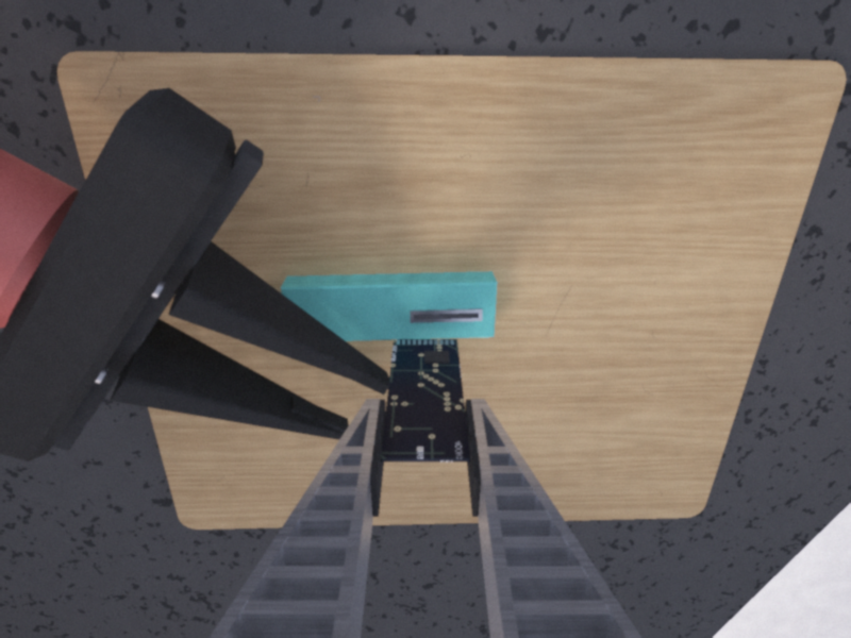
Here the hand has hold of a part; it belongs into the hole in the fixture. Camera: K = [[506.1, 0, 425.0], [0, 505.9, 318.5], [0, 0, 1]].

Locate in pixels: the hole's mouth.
[446, 316]
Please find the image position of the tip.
[425, 340]
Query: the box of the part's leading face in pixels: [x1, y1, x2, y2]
[393, 339, 457, 342]
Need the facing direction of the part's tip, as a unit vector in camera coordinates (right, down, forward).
[0.00, -0.48, 0.88]
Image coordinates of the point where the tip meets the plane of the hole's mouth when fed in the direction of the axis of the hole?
[425, 337]
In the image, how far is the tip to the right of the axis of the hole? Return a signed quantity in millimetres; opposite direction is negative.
-8.9
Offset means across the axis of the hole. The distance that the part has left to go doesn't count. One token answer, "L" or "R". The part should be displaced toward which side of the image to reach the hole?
R
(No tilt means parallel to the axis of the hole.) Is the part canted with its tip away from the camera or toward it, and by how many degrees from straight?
Tip toward the camera, 3°
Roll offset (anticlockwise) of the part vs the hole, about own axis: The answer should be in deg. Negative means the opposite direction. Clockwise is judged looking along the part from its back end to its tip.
-1
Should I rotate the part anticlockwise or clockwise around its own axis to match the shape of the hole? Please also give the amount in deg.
anticlockwise, 1°
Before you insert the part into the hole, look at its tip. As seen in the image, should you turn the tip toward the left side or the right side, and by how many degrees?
The left side, 3 degrees
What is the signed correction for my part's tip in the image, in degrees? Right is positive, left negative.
-3°
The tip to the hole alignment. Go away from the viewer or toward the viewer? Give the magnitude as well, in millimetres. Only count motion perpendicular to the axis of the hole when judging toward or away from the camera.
toward, 7.7 mm
